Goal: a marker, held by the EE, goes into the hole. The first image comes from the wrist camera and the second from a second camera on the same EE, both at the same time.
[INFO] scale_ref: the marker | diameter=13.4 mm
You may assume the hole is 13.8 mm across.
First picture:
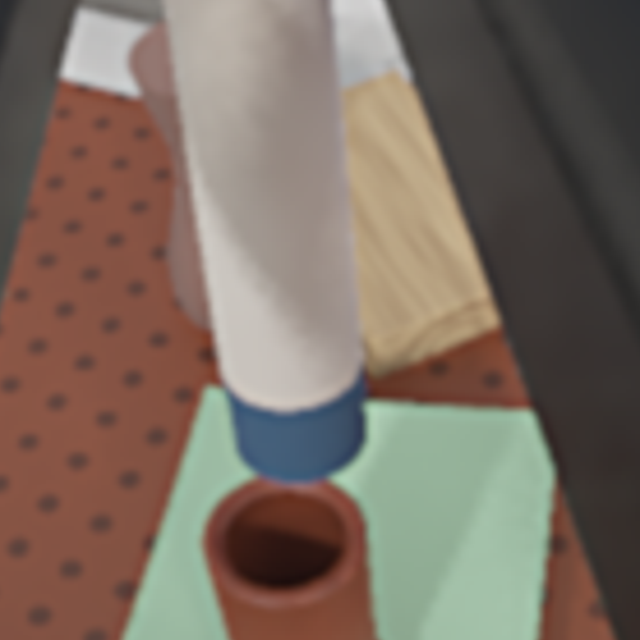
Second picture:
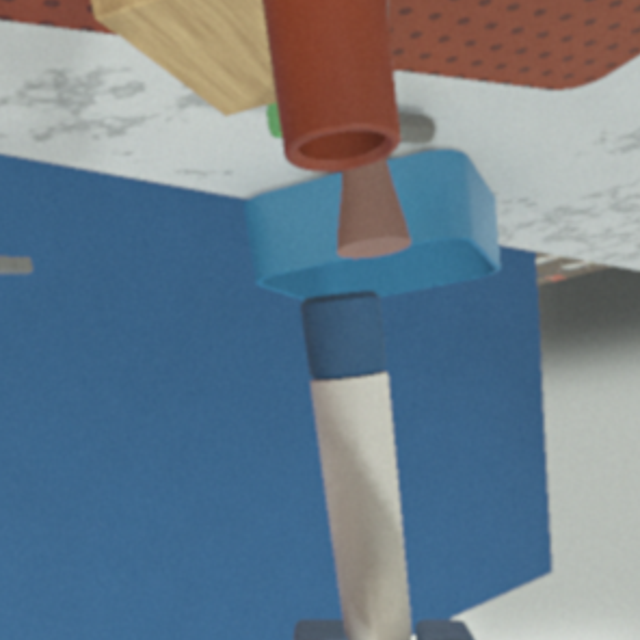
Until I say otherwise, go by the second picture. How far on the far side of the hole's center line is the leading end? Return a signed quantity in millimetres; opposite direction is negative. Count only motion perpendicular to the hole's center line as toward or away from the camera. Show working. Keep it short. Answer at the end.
The second picture: leading end at (339, 294), hole at (342, 151)
The first picture: leading end at (301, 442), hole at (284, 534)
Let g be the gap along the axis, d the offset away from the second picture's camera, and s the offset to the right in the second picture
s ≈ -3.4 mm
In the second picture it looks 19.0 mm out along the axis: 0.95 g + 0.3 d = 19.0
In the first picture it looks 9.4 mm out along the axis: 0.5 g + 0.87 d + 0.05 s = 9.4
Solving: g = 20.2 mm, d = -0.6 mm
So: -0.6
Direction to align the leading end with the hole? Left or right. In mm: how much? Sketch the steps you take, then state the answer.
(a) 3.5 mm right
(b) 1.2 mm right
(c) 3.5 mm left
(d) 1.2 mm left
Leading end at (339, 294), hole at (342, 151)
Gap along the axis ≈ 20.0 mm
Pushed straight in, it lands at (320, 153)
Its miss has a component of 22.0 px left
Scale that way ≈ 6.37 px/mm
Offset = 22.0 / 6.37 = 3.5 mm
So: a
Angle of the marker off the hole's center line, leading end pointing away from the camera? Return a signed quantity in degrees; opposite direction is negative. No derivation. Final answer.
-8
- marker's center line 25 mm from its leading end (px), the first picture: (281, 266)
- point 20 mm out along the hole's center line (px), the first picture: (267, 443)
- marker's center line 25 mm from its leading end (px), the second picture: (357, 450)
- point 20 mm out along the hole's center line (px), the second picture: (359, 292)
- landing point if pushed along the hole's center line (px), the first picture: (315, 533)
